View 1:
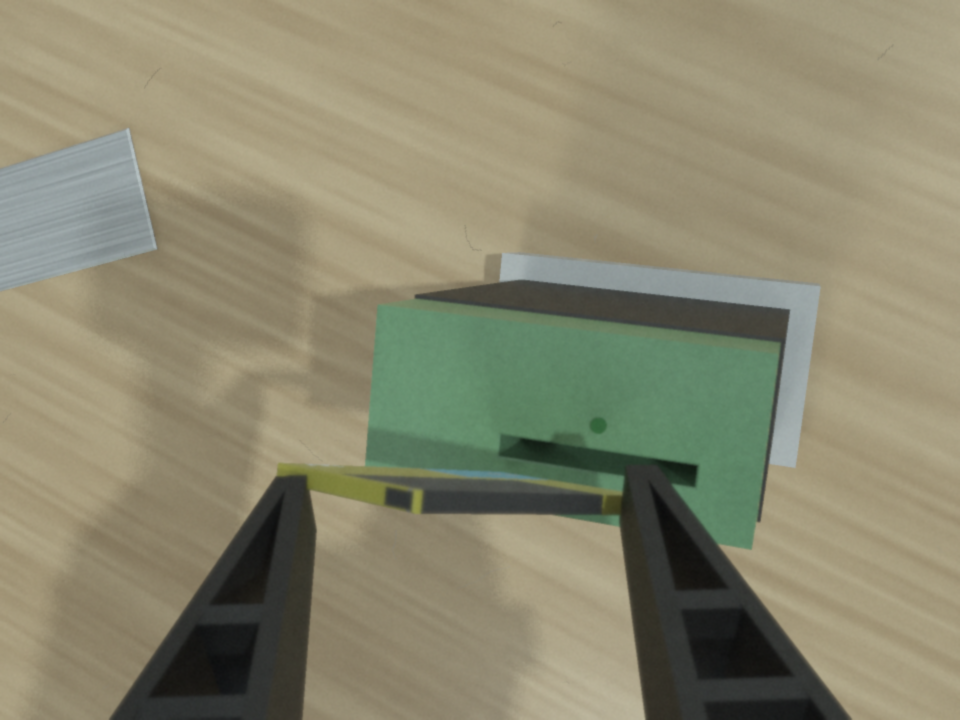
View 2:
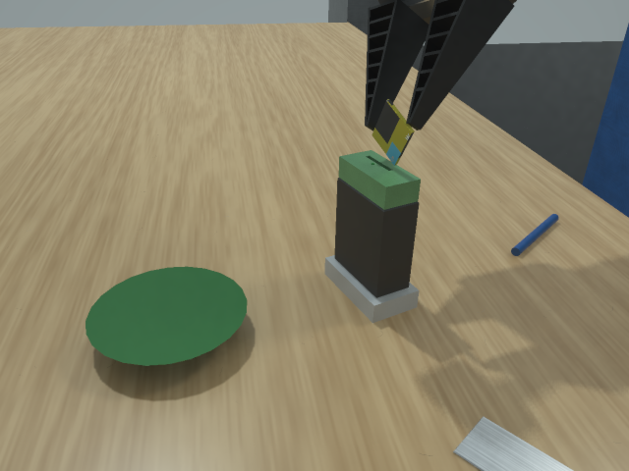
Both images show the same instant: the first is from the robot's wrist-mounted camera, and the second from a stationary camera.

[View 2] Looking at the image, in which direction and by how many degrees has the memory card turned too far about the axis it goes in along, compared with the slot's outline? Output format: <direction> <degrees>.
counterclockwise 6

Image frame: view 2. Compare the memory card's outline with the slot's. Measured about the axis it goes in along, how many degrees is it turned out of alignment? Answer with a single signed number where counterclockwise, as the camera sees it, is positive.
+6 degrees

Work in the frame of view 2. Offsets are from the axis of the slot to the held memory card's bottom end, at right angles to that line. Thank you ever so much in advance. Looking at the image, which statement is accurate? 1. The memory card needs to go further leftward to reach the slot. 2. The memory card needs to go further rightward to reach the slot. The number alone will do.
1

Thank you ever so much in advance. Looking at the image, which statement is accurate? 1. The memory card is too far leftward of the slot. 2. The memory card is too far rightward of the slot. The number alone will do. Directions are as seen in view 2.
2

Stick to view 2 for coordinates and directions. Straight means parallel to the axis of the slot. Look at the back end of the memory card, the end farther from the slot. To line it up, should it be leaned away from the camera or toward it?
Away

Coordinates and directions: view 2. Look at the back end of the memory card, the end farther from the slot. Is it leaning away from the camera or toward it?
Toward it

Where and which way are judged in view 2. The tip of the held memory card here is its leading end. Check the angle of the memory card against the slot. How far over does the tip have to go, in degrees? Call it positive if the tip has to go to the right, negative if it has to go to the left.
+13°

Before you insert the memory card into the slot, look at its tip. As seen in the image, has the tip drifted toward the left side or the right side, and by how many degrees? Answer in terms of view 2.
The left side, 13 degrees

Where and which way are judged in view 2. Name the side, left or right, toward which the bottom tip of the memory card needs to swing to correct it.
right
